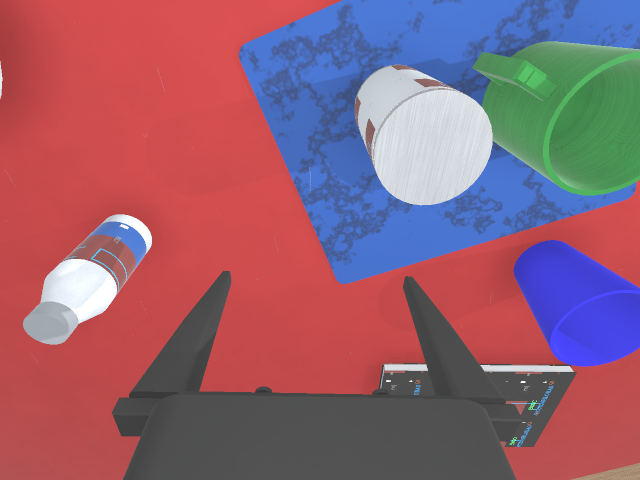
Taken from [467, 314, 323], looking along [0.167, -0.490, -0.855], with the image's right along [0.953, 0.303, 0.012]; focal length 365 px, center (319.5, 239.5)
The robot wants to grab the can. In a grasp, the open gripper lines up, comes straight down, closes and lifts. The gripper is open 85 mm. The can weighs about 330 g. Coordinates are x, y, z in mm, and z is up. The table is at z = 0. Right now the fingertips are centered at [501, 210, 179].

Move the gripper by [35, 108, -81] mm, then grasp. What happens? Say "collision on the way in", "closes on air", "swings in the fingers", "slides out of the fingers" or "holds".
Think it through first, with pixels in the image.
Open fingertips: [358, 51] and [511, 58]
Their height above the table: 99 mm
Way in: clear.
Between the pads: nothing. They close 10 mm to the side of it.
Answer: closes on air

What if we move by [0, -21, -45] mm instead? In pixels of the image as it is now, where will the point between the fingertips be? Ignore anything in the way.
[307, 260]

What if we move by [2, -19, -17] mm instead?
[311, 287]
